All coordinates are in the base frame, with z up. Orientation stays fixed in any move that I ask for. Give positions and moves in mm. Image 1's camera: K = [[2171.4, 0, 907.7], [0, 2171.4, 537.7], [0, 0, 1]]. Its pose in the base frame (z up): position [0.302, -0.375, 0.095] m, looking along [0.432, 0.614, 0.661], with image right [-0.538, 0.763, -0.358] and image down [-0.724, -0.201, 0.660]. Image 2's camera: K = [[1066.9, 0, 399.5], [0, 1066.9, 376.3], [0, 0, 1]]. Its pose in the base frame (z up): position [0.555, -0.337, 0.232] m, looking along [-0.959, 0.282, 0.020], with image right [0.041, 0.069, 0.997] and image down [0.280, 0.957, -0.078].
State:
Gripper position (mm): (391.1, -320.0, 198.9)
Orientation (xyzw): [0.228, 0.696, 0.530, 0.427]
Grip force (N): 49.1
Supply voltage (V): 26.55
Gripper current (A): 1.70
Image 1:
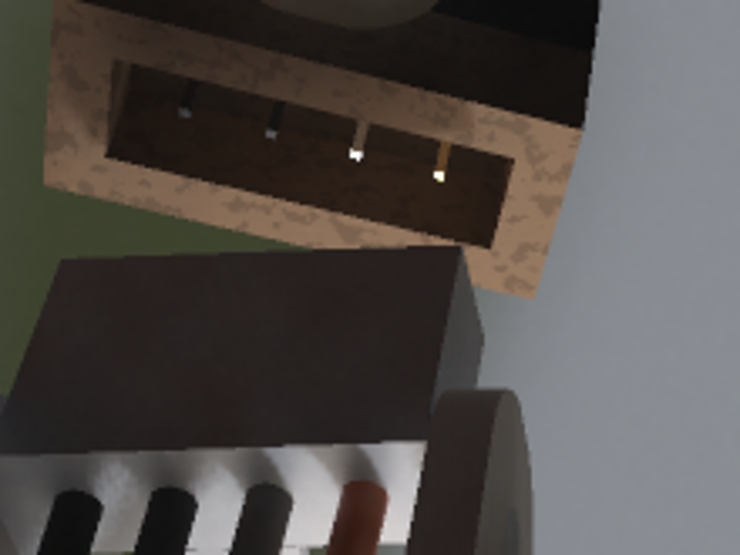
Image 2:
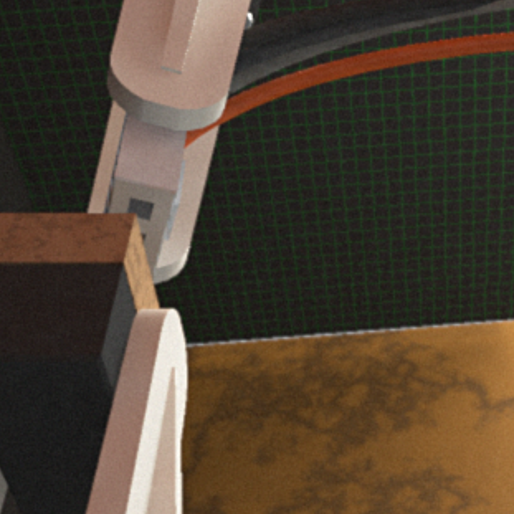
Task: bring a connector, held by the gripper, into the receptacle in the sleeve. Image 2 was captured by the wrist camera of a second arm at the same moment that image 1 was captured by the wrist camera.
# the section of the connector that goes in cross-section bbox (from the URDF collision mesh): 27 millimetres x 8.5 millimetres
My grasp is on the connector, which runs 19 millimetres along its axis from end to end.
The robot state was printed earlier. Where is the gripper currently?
(391.1, -320.0, 198.9)
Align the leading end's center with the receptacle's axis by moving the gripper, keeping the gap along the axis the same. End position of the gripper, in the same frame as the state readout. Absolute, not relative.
(391.1, -320.2, 196.6)
